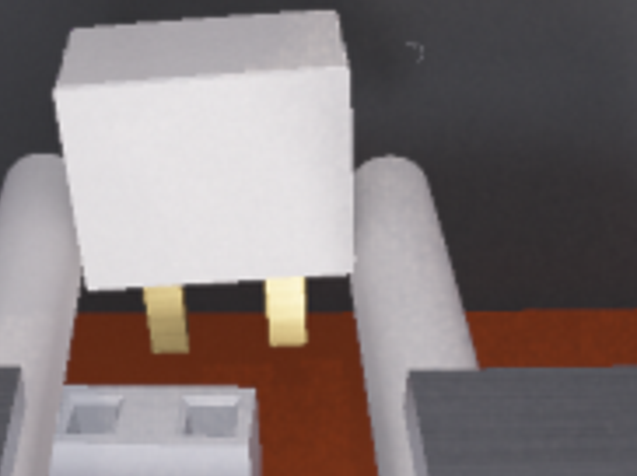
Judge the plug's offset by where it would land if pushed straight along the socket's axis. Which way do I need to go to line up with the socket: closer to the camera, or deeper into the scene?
Closer to the camera.
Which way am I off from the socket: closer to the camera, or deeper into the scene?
Deeper into the scene.
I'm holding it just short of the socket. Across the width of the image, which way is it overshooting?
To the right.
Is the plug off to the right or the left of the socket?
It's off to the right.
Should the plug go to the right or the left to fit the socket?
It should go to the left.
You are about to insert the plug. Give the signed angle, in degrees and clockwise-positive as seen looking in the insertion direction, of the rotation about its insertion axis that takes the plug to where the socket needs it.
+6°
